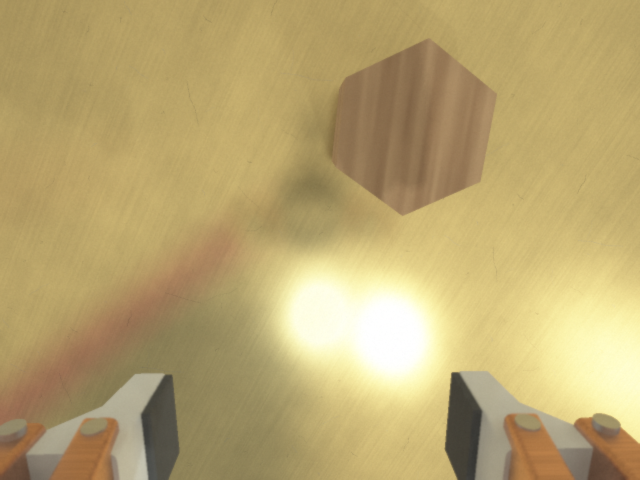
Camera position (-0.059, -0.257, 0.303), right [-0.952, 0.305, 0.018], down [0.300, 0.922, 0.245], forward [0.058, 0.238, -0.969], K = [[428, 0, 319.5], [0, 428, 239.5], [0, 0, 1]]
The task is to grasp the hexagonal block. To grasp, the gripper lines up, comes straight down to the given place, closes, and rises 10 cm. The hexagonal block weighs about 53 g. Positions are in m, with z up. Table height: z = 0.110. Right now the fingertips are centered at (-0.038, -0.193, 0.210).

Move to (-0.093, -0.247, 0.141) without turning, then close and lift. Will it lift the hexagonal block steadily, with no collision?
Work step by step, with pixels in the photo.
Open fingertips: (319, 130) and (500, 131)
Their height above the table: 0.031 m
Way in: clear.
The fingers overlap it by 0.005 m from their tips.
Width at the pads: 0.055 m
Once gripped, the pads press on it about 5° from head-on.
Weight: about 53 g
Center of mass: (404, 131), 0.000 m horizontally from the middle of where it's gripped
The pads can hold that.
Answer: Yes

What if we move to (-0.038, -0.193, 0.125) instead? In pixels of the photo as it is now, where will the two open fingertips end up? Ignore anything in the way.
(236, 289) and (388, 288)

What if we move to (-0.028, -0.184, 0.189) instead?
(178, 402) and (401, 400)

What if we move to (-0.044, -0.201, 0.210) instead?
(186, 379) and (462, 377)

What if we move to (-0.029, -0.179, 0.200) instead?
(178, 439) and (417, 436)

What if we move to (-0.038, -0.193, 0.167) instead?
(215, 333) and (409, 332)

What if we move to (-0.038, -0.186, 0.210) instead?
(187, 436) and (453, 433)
